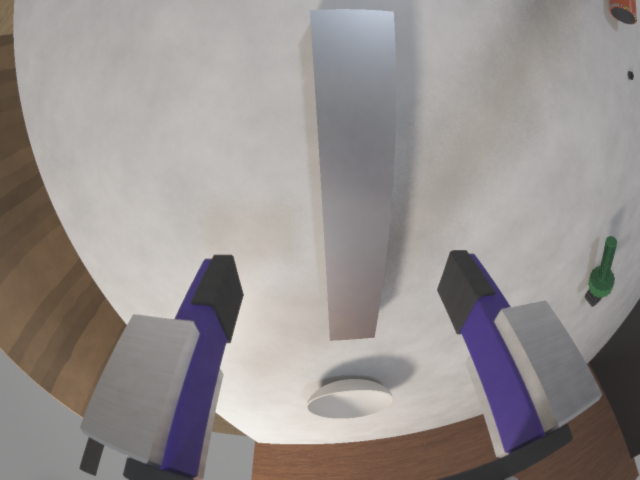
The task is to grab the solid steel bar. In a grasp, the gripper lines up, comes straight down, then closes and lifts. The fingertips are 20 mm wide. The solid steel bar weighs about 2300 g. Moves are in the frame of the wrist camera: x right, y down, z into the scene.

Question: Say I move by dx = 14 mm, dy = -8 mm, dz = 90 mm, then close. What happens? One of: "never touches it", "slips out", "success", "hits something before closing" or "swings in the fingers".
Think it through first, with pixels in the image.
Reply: Open fingertips: (294, 249) and (407, 247)
Their height above the table: 11 mm
Way in: clear.
The fingers overlap it by 15 mm from their tips.
Width at the pads: 44 mm
Once gripped, the pads press on it head-on.
Weight: about 2300 g
Center of mass: (354, 213), 31 mm horizontally from the middle of where it's gripped
That's more twist than the pads can resist.
Answer: swings in the fingers

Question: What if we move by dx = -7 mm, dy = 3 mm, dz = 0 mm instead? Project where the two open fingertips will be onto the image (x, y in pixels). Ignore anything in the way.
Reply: (224, 281) and (428, 278)

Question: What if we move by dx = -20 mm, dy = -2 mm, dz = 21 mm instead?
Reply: (215, 266) and (387, 264)

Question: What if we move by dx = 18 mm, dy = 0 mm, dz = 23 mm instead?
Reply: (287, 270) and (452, 265)

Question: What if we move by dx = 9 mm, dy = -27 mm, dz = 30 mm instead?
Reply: (273, 217) and (433, 216)
